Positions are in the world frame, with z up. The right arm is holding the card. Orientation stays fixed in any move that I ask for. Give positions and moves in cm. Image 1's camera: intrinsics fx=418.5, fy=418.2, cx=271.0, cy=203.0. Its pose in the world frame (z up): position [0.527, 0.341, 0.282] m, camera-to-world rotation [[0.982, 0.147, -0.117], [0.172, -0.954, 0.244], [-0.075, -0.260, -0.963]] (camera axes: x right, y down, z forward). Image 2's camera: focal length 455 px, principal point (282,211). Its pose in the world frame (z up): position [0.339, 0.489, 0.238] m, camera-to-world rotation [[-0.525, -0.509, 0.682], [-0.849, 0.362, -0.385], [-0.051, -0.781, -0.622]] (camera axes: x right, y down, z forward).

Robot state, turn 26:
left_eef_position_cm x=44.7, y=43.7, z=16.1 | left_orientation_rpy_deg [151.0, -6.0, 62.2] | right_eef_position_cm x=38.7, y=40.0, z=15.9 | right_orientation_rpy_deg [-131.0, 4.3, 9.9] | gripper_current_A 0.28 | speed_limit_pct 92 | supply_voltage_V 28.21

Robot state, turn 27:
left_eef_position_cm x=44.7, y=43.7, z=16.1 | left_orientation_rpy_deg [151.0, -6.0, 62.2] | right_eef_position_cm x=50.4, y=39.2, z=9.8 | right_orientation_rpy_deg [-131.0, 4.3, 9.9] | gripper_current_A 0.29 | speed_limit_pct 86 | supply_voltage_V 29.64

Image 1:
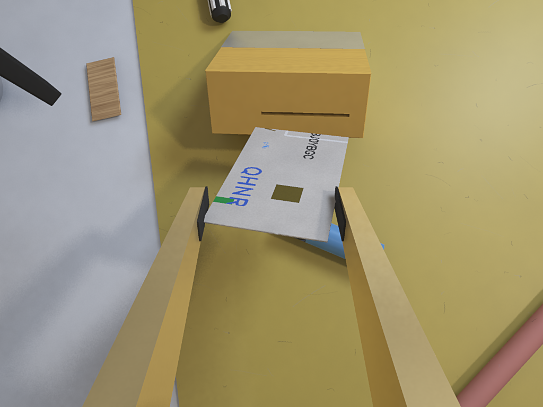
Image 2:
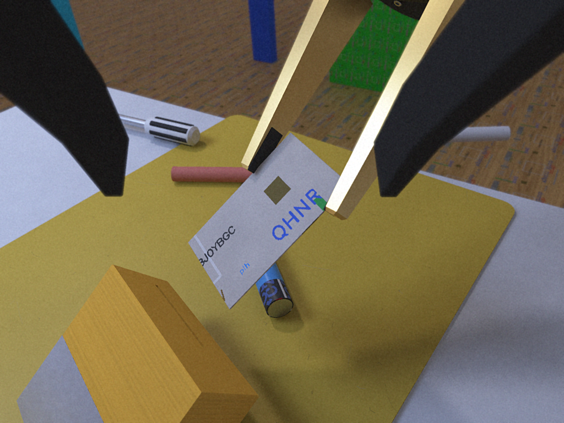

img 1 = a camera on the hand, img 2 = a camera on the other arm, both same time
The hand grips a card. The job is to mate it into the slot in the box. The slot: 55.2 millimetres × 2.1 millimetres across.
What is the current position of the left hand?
x=44.7, y=43.7, z=16.1
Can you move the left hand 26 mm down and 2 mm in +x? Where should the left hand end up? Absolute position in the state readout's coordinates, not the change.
x=44.9, y=43.7, z=13.5
